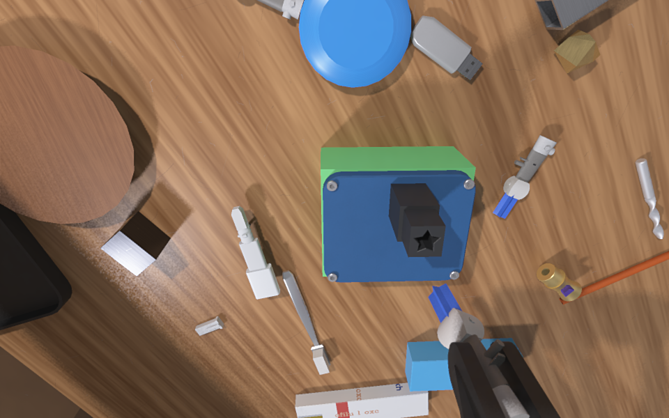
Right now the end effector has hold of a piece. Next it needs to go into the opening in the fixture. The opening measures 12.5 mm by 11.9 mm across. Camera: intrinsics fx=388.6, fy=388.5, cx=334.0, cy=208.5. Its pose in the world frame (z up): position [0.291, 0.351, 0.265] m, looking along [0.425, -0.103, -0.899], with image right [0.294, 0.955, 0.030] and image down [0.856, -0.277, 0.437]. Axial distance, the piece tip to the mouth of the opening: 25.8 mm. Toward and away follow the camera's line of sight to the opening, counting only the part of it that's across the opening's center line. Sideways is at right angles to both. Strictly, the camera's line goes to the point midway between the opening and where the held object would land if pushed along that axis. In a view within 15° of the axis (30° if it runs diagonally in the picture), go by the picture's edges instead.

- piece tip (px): (439, 291)
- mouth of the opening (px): (426, 241)
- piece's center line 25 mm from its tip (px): (461, 333)
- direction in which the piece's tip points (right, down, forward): [-0.10, -0.44, 0.89]
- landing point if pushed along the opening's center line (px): (424, 259)
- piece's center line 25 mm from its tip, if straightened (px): (457, 333)

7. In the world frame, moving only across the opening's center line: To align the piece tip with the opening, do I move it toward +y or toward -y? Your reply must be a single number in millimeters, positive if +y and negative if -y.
2.8

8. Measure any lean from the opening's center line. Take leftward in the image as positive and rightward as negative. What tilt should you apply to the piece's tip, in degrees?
-3°

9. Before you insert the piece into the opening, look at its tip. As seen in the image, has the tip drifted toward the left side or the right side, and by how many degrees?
The left side, 3 degrees

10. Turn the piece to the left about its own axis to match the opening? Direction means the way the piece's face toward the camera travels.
yes

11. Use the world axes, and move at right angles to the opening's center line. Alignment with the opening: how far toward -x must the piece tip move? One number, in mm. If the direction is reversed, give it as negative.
9.5

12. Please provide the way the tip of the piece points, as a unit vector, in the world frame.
[-0.02, -0.06, -1.00]

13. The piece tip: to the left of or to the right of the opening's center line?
left

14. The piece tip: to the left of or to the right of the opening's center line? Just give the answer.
left

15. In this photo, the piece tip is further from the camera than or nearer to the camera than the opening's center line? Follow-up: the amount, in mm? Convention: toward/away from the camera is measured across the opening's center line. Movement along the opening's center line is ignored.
8.9 mm further

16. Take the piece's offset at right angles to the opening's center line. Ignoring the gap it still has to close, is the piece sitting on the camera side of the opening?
No

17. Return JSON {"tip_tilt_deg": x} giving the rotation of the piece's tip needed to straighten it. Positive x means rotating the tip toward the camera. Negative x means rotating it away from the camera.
{"tip_tilt_deg": -2}

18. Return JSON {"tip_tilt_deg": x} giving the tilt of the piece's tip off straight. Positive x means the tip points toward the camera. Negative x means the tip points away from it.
{"tip_tilt_deg": 2}
